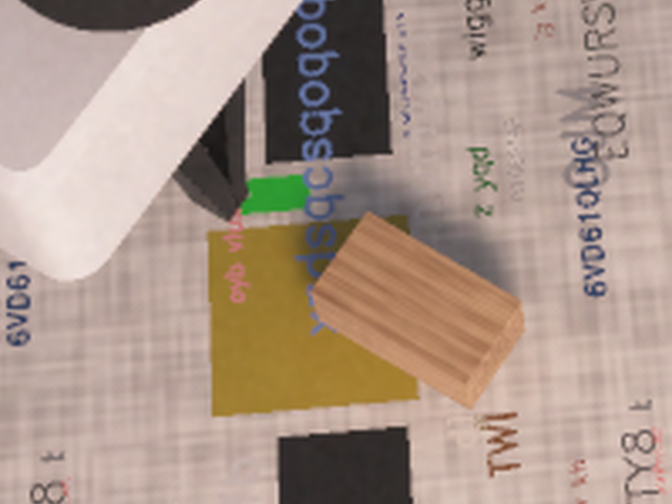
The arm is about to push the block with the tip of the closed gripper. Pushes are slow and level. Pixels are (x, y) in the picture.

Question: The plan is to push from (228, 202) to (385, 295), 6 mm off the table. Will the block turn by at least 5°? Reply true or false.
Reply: false

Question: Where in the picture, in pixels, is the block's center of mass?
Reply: (419, 310)
